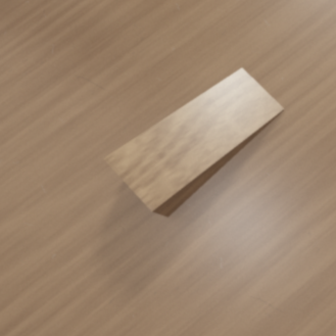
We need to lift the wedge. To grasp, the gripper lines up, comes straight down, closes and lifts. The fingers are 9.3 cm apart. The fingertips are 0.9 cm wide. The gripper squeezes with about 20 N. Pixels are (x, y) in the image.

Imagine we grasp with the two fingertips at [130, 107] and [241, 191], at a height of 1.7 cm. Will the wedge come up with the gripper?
Yes.
